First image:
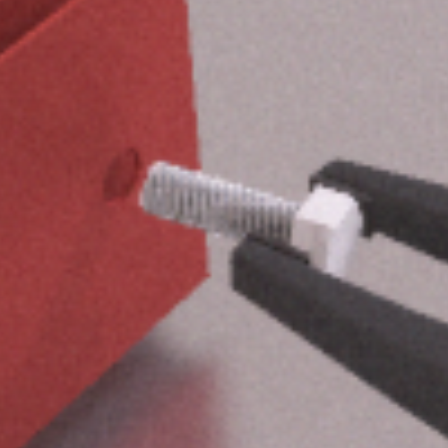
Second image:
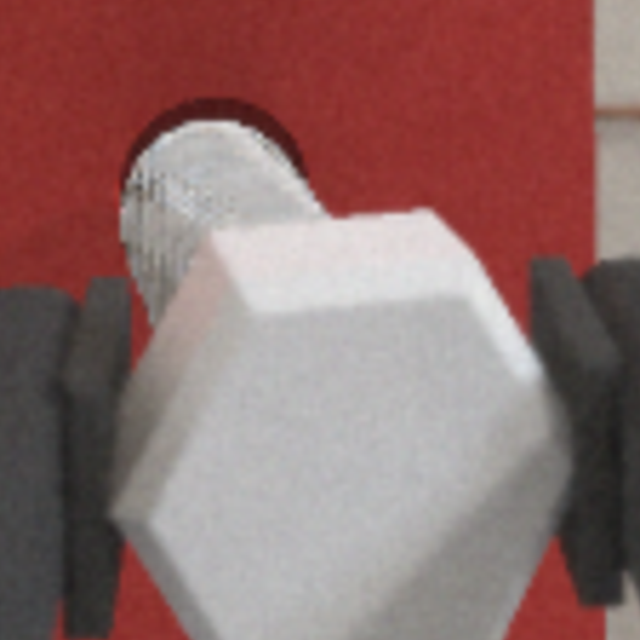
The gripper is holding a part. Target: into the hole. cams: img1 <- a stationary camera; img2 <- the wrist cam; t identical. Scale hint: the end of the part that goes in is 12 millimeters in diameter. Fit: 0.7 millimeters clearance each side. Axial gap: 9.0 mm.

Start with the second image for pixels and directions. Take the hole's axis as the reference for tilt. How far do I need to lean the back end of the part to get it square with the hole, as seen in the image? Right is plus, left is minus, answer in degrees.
-10°
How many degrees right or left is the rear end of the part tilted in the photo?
10° right.
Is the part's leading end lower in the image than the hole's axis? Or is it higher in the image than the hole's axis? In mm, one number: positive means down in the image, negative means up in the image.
-1
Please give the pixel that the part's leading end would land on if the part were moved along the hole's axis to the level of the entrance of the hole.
(211, 176)
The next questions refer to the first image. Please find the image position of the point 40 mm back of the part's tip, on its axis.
(316, 236)
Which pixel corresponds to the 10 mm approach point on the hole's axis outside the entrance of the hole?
(157, 192)
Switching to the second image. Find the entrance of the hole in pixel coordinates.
(213, 193)
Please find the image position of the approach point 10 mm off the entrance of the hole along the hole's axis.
(210, 232)
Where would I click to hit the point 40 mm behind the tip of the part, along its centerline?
(334, 437)
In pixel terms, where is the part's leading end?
(208, 209)
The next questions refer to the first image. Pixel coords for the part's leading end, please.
(153, 186)
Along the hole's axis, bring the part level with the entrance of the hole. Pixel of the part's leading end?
(120, 172)
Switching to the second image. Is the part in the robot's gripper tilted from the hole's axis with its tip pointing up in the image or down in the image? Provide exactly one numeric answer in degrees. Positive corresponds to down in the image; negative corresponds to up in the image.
-1
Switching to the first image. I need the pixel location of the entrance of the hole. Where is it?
(121, 176)
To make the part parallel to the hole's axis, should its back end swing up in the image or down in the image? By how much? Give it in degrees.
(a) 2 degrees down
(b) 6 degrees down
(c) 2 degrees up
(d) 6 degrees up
b
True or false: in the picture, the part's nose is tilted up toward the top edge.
False
